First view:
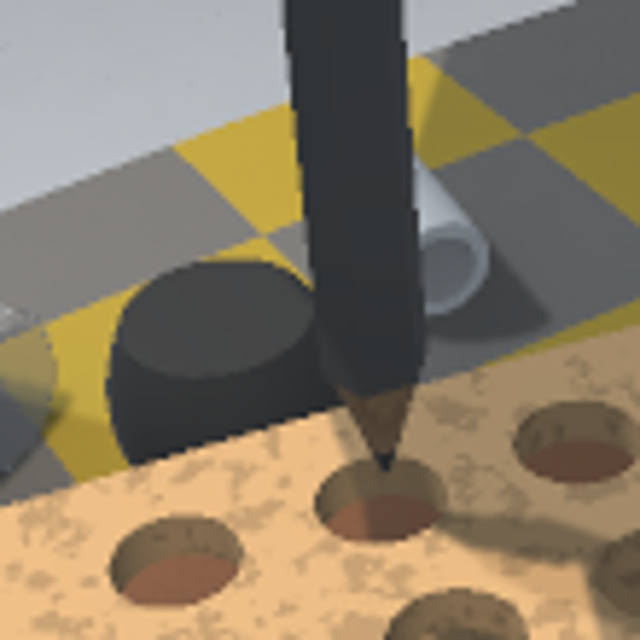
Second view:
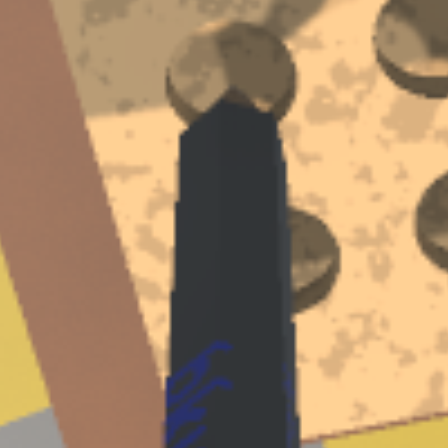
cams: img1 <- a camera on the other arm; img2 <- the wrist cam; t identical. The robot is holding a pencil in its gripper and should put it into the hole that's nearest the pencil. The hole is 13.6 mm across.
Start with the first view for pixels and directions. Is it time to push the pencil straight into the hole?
Yes. It's lined up and straight, so push it straight in.
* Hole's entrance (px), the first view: [380, 499]
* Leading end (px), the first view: [385, 468]
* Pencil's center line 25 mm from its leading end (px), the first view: [365, 262]
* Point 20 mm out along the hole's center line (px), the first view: [363, 341]
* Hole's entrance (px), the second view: [231, 81]
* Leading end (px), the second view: [233, 91]
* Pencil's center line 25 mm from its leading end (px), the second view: [233, 206]
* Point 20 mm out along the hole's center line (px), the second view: [231, 169]
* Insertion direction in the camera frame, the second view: [0.00, -0.46, 0.89]
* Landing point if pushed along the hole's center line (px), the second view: [233, 74]
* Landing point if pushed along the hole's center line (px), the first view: [389, 499]
